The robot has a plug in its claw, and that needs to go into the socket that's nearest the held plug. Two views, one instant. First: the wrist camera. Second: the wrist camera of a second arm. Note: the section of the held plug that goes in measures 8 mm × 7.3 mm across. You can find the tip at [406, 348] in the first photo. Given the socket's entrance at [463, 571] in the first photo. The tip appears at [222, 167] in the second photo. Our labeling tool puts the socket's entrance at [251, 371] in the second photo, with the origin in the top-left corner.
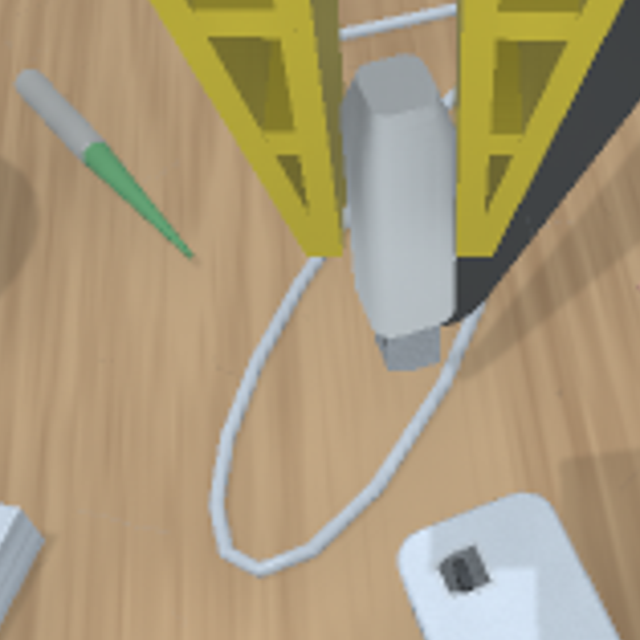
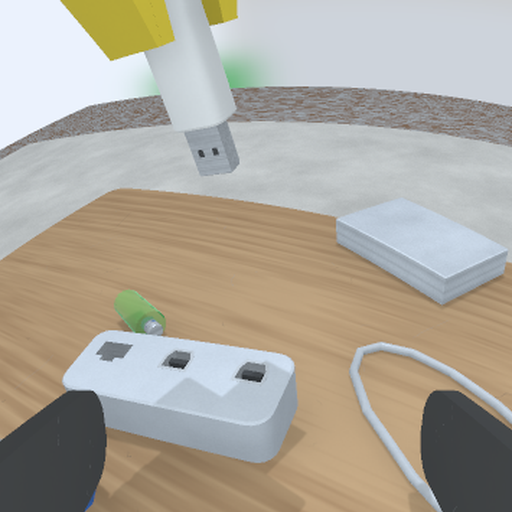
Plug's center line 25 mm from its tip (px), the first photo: [402, 235]
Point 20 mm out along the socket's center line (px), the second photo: [242, 319]
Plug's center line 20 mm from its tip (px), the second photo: [194, 88]
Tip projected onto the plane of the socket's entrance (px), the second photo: [256, 372]
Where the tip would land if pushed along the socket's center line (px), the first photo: [460, 564]

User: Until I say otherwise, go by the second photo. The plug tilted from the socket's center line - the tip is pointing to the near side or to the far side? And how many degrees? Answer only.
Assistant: 2° to the far side

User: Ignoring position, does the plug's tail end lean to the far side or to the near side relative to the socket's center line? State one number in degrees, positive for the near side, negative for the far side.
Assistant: 2

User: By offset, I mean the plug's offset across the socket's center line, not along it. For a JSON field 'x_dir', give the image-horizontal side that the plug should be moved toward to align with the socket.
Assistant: left

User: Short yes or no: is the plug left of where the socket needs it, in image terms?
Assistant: No

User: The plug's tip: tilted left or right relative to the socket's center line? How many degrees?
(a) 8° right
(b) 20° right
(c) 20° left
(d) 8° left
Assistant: a

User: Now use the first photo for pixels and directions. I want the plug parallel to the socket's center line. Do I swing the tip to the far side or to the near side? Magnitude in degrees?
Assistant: 6° to the near side

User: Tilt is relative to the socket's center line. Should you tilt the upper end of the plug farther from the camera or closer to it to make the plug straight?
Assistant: farther

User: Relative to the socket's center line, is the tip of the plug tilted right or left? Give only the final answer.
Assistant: Left
